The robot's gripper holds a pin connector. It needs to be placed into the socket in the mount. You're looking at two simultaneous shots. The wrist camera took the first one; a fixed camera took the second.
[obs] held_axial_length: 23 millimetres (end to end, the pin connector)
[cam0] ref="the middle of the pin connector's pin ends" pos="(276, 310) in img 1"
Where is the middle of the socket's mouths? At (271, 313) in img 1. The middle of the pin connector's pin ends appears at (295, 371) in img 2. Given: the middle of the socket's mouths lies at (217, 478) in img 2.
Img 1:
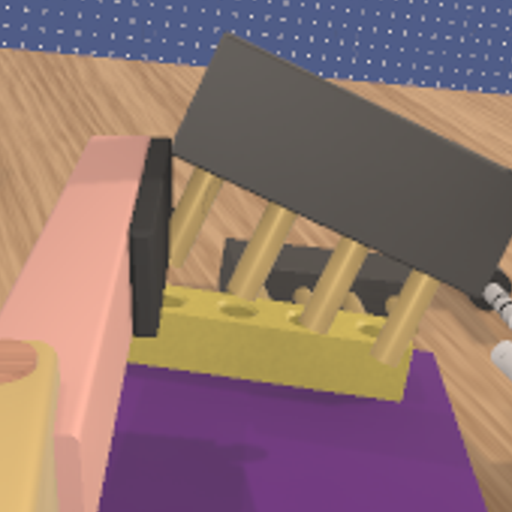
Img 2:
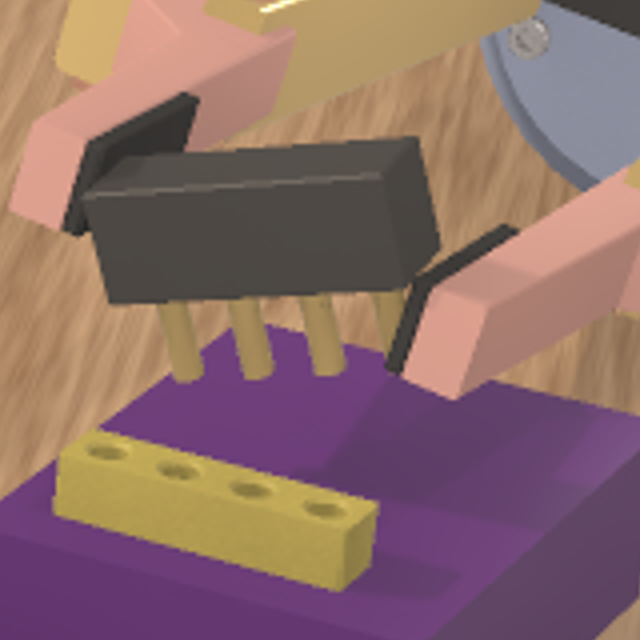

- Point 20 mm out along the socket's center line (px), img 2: (240, 291)
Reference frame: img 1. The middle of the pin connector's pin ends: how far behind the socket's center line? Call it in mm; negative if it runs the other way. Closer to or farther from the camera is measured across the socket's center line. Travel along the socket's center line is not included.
-14.7
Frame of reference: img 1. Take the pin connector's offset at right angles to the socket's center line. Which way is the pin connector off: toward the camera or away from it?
Toward the camera, 14.7 mm.
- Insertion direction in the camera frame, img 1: [-0.16, 0.94, 0.31]
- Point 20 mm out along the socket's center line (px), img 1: (302, 145)
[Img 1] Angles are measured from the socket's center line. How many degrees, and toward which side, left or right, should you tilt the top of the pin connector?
16 degrees, left
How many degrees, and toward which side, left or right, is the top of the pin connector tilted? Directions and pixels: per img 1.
16 degrees, right
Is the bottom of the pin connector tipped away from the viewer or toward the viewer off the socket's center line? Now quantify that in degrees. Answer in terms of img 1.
10 deg toward
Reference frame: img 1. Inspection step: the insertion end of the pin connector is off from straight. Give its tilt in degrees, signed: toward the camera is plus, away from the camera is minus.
10°
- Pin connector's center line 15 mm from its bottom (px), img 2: (263, 236)
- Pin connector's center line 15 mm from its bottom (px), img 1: (343, 176)
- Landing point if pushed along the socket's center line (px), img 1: (266, 370)
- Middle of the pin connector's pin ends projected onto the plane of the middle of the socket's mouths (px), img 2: (287, 431)
